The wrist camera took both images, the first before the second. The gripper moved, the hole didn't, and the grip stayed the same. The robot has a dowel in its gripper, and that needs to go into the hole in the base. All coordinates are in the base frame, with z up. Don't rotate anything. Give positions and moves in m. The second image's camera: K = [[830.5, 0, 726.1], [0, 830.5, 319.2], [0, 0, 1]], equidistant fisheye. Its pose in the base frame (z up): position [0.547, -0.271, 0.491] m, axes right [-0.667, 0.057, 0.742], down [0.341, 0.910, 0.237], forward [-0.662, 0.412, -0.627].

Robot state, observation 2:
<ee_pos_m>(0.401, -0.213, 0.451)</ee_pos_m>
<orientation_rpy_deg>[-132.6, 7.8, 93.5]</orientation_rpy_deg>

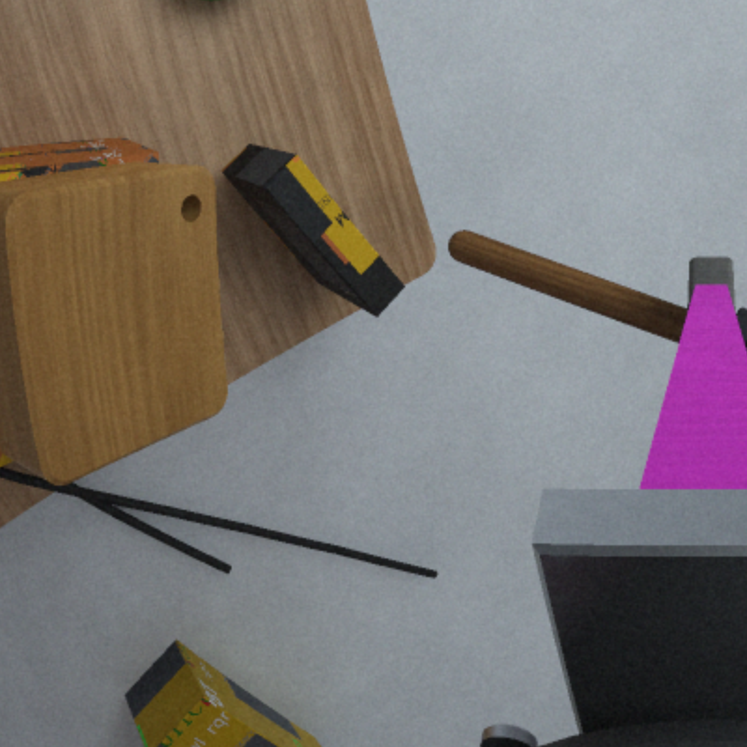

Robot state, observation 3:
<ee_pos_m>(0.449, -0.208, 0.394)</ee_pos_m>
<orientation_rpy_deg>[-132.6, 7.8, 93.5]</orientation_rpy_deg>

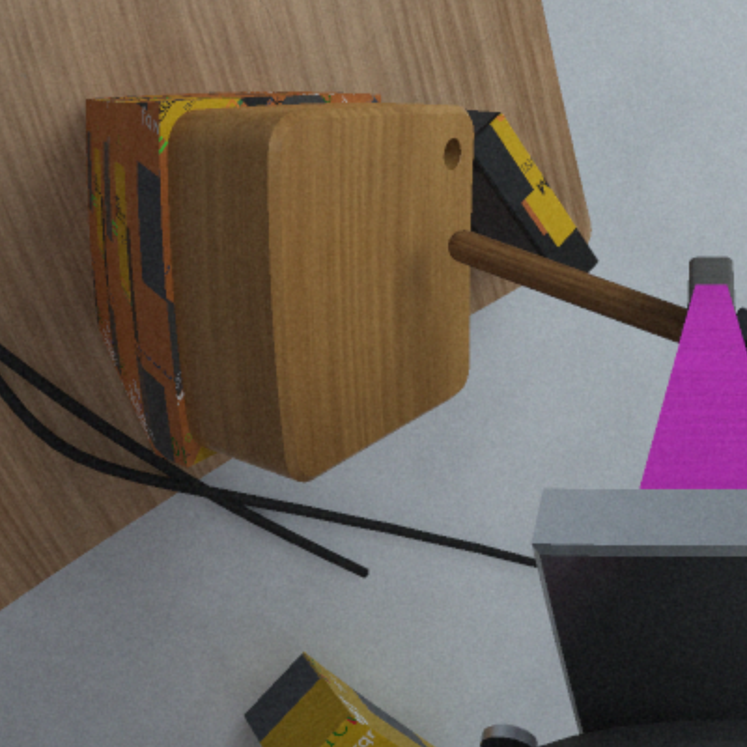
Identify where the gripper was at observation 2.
(0.401, -0.213, 0.451)

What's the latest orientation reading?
[-132.6, 7.8, 93.5]
